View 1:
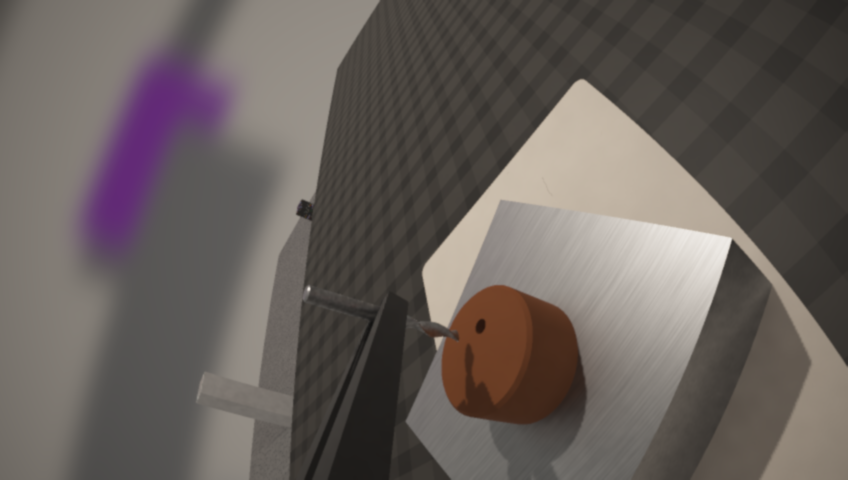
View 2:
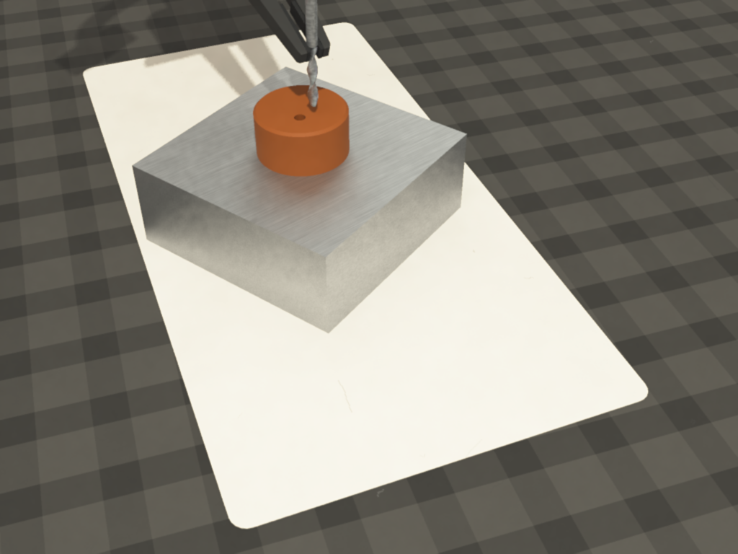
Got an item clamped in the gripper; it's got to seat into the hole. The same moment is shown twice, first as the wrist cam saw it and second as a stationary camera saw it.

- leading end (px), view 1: x=456, y=335
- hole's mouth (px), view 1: x=480, y=326
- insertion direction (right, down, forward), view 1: [0.83, 0.35, 0.44]
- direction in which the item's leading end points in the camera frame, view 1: [0.84, 0.32, 0.44]
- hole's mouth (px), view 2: x=299, y=117
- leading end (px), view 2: x=312, y=104
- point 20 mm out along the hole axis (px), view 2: x=297, y=83
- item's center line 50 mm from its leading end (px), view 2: x=311, y=13
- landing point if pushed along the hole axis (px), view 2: x=313, y=113
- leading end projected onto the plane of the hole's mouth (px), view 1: x=468, y=339
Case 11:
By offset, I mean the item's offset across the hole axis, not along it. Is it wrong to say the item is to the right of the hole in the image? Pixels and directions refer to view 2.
No
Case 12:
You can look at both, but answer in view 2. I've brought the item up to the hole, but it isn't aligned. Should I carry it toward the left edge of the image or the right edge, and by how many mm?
The left edge, 7.1 mm
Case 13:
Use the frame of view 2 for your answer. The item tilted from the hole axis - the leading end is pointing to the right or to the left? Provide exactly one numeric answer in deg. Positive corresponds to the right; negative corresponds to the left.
-1
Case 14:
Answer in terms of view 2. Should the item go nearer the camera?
Yes
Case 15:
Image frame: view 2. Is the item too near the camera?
No
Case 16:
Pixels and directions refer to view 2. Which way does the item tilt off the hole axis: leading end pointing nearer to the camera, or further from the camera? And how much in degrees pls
nearer, 1°
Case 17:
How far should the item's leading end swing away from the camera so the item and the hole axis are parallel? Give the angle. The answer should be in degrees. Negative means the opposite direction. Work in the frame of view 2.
+1
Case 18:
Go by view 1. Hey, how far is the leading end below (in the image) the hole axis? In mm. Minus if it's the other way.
+6.1
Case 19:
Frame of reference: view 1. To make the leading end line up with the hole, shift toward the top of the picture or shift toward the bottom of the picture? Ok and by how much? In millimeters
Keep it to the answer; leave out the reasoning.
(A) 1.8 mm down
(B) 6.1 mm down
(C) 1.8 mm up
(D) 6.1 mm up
D
